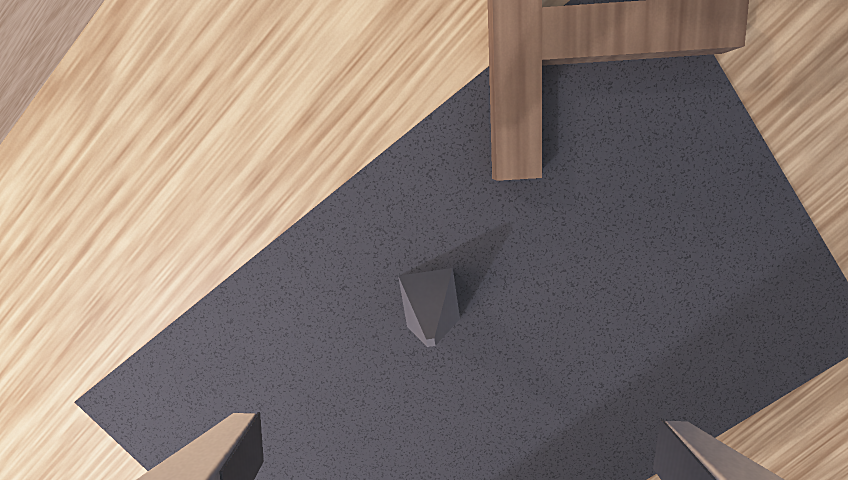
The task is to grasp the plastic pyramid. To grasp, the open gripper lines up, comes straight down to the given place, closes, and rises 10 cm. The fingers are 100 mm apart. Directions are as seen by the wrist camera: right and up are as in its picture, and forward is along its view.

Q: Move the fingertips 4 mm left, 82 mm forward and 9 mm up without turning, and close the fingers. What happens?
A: It's held firmly, and lifts cleanly.

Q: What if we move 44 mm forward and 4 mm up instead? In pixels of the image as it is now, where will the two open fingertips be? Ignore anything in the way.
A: (309, 367) and (587, 372)

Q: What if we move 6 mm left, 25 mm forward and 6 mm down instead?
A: (274, 416) and (591, 422)

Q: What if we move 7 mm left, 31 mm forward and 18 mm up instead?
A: (277, 337) and (581, 343)

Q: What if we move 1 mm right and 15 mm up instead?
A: (266, 379) and (660, 386)

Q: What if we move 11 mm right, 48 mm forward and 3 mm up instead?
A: (342, 367) and (612, 372)

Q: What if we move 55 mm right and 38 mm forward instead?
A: (463, 384) and (752, 389)

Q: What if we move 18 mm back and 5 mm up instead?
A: (228, 454) and (705, 462)

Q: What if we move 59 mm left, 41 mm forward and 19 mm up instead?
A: (139, 327) and (423, 332)
